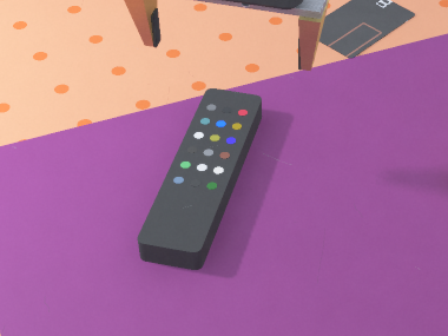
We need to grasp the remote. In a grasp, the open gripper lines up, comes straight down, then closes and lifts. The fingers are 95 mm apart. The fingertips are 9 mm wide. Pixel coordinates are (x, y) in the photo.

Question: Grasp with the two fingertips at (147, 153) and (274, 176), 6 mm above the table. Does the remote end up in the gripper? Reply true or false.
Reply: true
